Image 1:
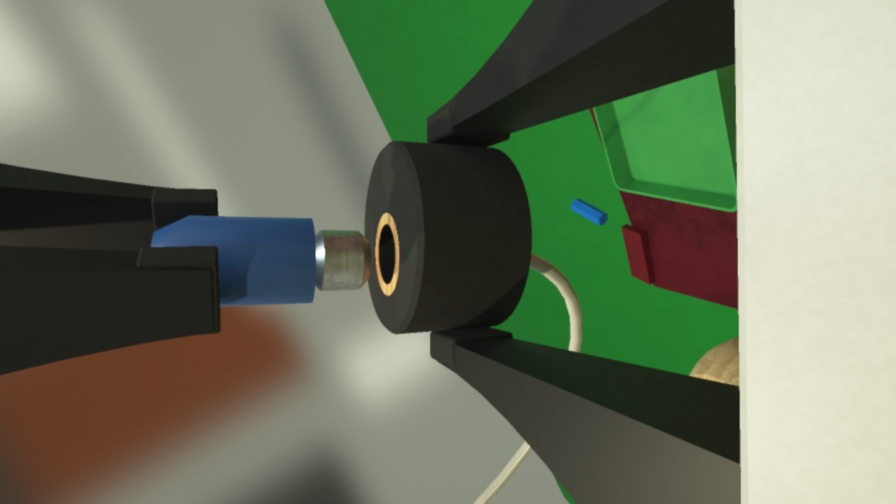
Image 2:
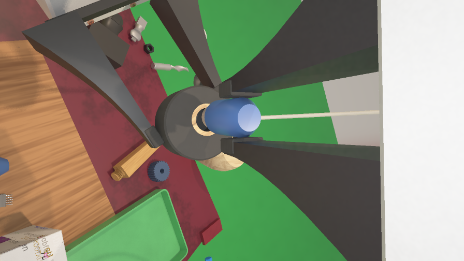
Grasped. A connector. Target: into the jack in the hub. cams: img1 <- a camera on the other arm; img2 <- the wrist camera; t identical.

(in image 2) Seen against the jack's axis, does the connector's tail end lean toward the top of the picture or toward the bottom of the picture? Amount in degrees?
2° down
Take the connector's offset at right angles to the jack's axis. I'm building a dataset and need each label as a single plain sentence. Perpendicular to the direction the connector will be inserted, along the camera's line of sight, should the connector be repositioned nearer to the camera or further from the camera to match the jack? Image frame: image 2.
It should be repositioned nearer to the camera.
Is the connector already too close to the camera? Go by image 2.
No
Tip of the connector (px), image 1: (366, 260)
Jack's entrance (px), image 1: (386, 254)
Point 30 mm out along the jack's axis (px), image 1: (267, 256)
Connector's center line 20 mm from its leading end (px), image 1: (285, 260)
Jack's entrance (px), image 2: (207, 119)
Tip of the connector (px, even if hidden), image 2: (211, 117)
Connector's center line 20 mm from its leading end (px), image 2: (224, 117)
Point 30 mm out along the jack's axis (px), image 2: (226, 118)
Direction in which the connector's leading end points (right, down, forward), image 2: [-0.47, -0.05, 0.88]
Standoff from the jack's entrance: 5.7 mm
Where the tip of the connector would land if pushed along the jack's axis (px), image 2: (208, 117)
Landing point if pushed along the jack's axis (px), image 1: (387, 259)
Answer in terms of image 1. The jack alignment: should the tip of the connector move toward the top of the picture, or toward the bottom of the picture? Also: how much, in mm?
1.5 mm up
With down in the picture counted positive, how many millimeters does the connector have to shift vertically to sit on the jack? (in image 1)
-1.5 mm
